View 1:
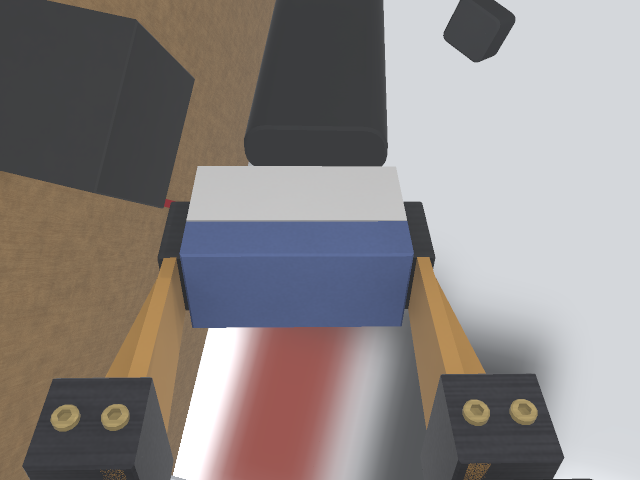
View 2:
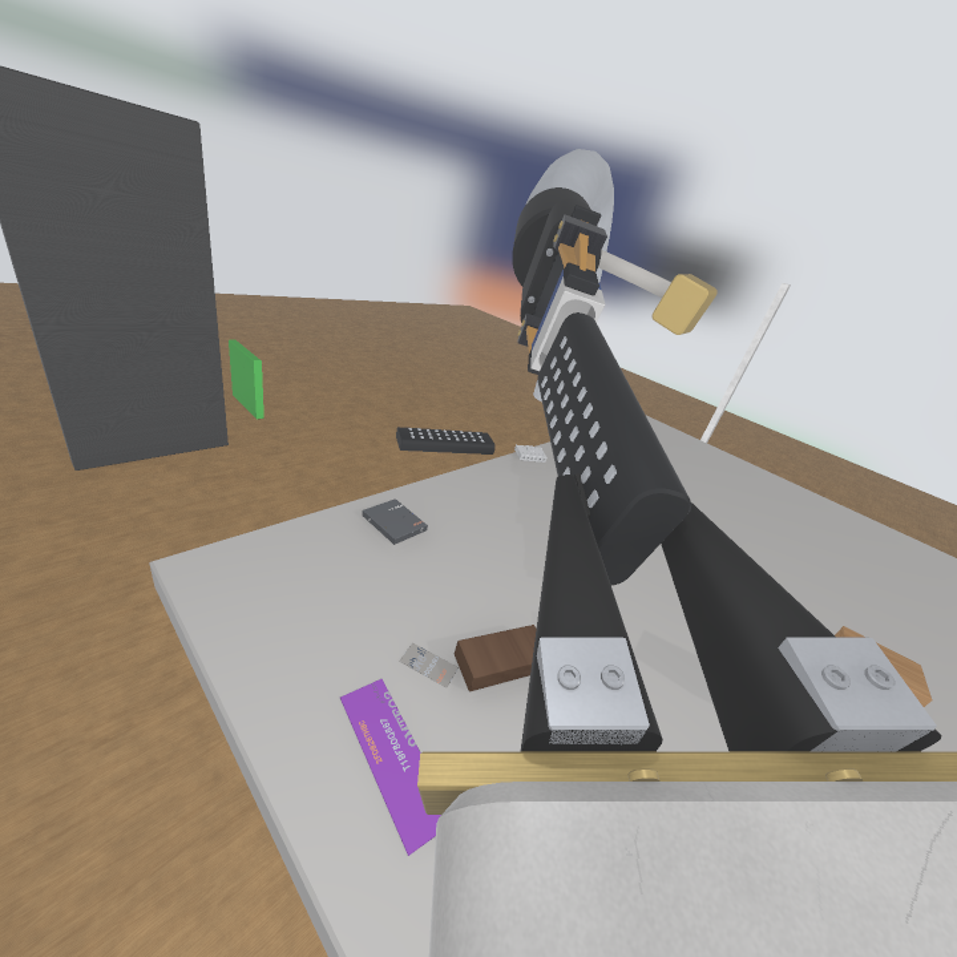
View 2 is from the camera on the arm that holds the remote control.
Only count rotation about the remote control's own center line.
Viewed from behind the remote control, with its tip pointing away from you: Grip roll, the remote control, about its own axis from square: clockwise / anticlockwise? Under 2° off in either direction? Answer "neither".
Clockwise

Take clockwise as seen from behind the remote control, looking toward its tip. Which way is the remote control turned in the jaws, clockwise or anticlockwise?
Clockwise
